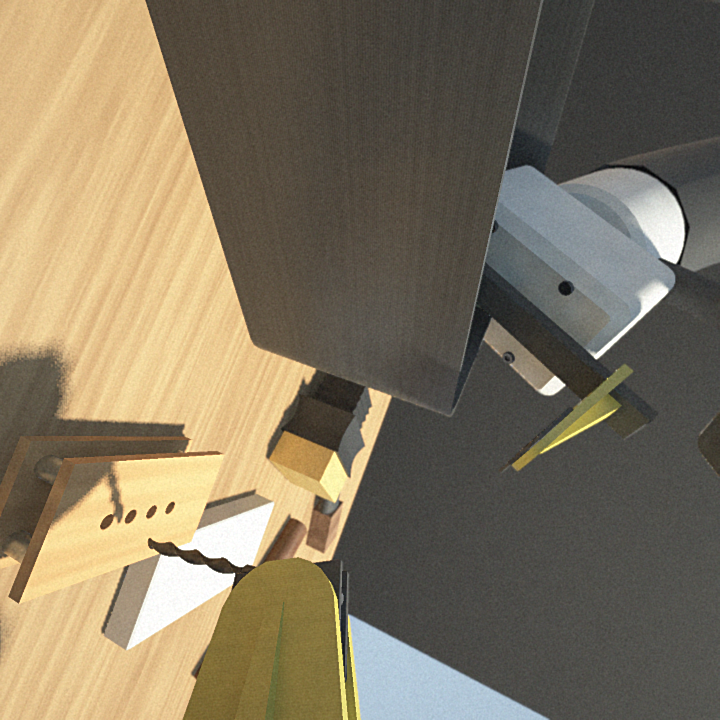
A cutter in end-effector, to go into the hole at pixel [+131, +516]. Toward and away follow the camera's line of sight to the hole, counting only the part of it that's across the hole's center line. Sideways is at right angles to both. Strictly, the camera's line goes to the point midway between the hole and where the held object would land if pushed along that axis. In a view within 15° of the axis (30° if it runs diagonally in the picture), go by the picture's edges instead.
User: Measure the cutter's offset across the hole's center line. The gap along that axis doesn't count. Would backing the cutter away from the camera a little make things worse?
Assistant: No

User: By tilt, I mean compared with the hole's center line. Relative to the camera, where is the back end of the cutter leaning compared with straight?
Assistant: Toward the camera

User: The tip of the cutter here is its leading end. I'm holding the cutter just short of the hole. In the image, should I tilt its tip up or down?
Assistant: Up

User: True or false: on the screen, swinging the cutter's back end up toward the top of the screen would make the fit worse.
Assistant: True

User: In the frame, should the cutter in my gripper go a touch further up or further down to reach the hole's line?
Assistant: up

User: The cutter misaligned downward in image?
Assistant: Yes

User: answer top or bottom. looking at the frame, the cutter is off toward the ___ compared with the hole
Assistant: bottom
